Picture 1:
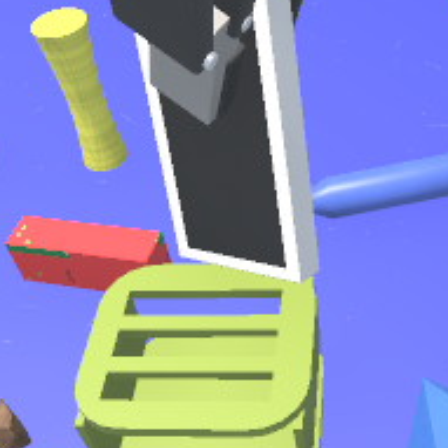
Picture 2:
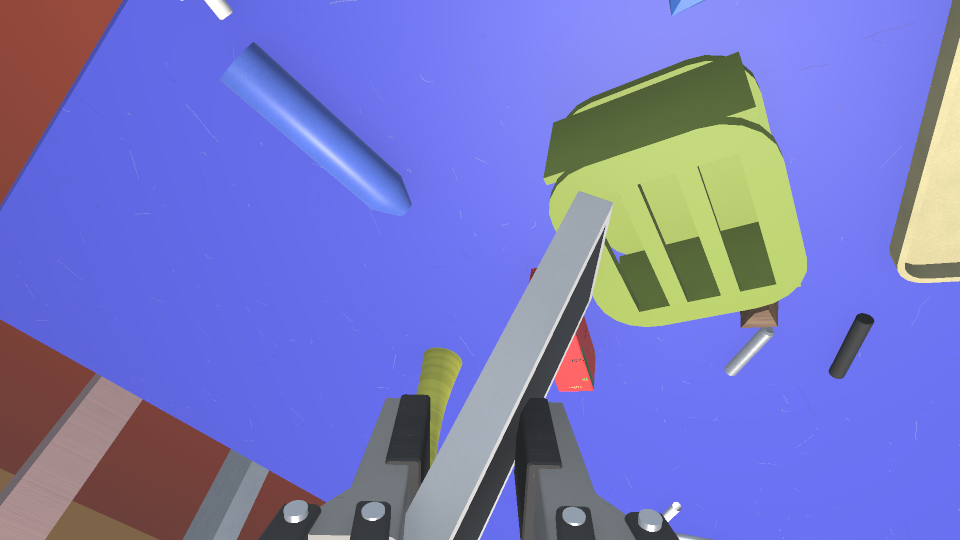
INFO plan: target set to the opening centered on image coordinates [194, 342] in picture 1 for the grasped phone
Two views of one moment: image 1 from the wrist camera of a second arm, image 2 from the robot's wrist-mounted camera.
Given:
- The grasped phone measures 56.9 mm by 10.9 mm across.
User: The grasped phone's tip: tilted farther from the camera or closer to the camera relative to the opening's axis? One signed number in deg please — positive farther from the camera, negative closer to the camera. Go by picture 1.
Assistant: -21

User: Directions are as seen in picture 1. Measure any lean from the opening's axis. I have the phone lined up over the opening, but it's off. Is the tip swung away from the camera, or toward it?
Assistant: Toward the camera.

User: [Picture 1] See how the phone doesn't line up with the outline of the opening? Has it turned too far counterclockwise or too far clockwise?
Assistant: clockwise

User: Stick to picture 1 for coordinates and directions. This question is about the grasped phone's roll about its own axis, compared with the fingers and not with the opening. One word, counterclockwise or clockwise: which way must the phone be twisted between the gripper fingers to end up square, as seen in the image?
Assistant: clockwise

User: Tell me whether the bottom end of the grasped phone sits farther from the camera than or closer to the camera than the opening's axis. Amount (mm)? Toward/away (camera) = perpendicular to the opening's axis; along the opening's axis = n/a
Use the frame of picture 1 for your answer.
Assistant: 20.6 mm farther

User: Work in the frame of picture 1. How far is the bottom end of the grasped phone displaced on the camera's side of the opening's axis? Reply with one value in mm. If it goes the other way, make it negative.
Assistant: -20.6

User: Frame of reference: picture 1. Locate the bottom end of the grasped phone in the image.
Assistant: (246, 264)

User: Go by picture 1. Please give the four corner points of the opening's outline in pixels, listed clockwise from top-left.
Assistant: (118, 329), (278, 328), (275, 356), (111, 356)

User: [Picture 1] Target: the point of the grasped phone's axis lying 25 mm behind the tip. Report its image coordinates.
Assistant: (236, 198)

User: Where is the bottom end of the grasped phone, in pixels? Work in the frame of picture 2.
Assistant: (586, 249)

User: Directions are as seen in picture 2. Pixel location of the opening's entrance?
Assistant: (682, 243)

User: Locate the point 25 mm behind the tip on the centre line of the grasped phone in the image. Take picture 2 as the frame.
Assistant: (557, 309)

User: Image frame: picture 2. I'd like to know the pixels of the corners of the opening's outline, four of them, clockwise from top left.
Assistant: (637, 184), (675, 173), (721, 295), (687, 302)

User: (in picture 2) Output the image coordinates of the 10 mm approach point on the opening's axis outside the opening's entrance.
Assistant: (684, 263)

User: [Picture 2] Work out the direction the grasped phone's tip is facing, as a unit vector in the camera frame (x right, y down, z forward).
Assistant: [0.46, -0.77, 0.45]

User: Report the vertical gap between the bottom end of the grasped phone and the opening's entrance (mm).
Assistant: 10.5

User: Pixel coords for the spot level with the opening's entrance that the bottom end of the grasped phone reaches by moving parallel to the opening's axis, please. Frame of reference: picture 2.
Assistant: (588, 229)

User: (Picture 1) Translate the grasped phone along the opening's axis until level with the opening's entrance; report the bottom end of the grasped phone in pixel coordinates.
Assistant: (250, 284)
